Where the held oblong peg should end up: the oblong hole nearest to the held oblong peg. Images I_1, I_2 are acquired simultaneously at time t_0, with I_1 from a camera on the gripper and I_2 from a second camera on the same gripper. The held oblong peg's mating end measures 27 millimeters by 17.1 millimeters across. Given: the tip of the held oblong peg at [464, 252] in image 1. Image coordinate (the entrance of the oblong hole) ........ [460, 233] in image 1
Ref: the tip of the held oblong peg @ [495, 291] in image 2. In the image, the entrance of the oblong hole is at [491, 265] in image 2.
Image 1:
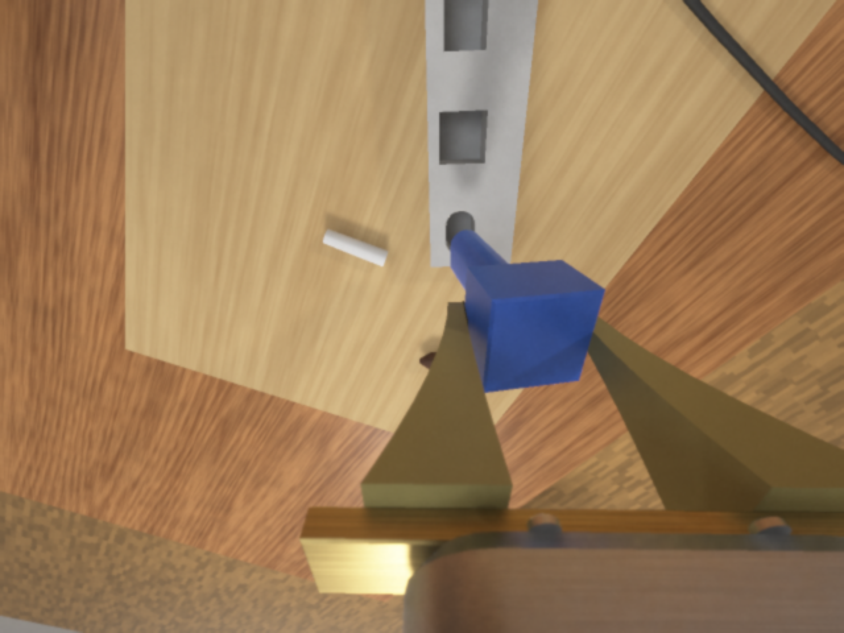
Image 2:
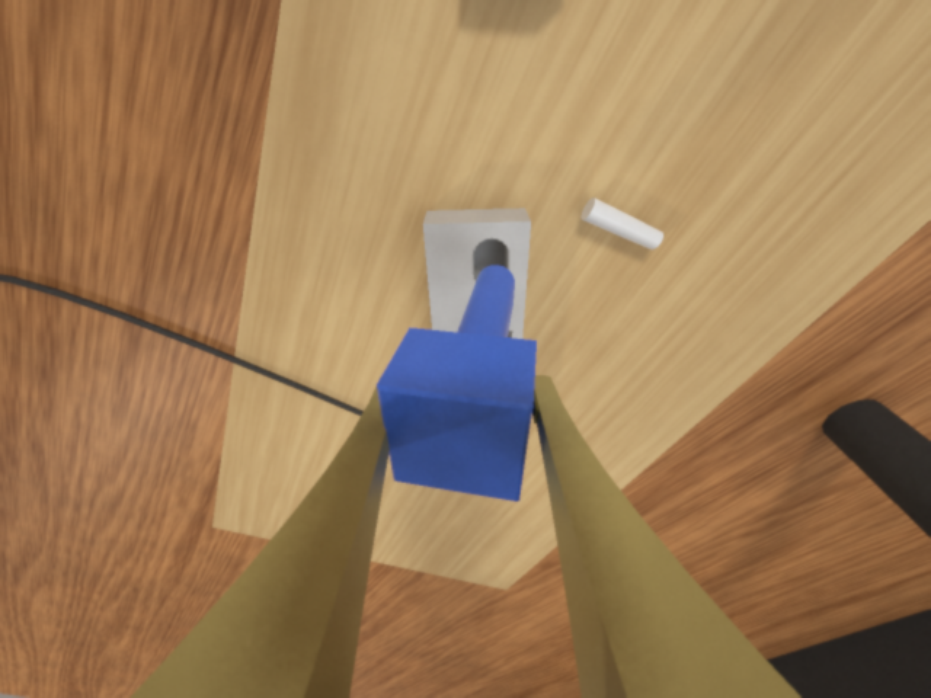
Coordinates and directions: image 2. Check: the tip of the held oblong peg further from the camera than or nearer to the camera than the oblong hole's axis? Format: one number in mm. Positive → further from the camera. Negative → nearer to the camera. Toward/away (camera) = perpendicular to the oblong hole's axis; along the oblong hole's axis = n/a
-0.9
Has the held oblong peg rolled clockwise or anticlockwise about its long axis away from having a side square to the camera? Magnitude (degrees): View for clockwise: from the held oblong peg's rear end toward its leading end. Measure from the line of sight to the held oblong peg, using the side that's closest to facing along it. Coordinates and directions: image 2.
anticlockwise, 11.0 degrees
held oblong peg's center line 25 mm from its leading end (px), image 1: [478, 269]
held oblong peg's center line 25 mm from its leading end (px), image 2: [488, 319]
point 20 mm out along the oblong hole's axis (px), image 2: [493, 281]
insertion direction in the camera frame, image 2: [0.00, -0.57, 0.82]
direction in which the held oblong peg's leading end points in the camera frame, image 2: [0.18, -0.57, 0.80]
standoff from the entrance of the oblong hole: 33.1 mm
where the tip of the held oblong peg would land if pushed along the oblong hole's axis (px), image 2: [491, 263]
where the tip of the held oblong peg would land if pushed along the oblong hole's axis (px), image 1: [459, 234]
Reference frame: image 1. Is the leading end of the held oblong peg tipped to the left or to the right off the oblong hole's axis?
left
